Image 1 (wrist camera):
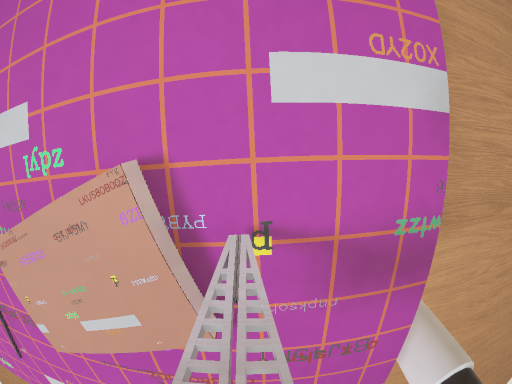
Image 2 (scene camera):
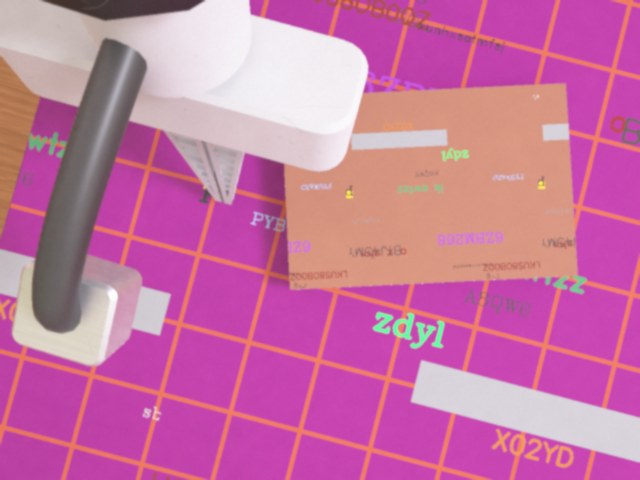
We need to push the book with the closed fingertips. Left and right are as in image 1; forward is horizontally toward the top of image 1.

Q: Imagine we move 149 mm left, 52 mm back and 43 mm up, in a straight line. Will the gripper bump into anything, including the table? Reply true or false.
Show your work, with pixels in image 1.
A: Path of the gripper's tip: [239, 238] to [26, 316]
Height above the table: 9 mm to 52 mm
After 37 mm, a finger hits the book at [167, 268].
Answer: true

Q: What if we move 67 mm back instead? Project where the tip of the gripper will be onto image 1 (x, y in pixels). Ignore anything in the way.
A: [242, 327]

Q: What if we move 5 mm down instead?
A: [240, 234]

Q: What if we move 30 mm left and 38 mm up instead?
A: [162, 273]

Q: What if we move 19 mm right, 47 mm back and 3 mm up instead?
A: [271, 307]
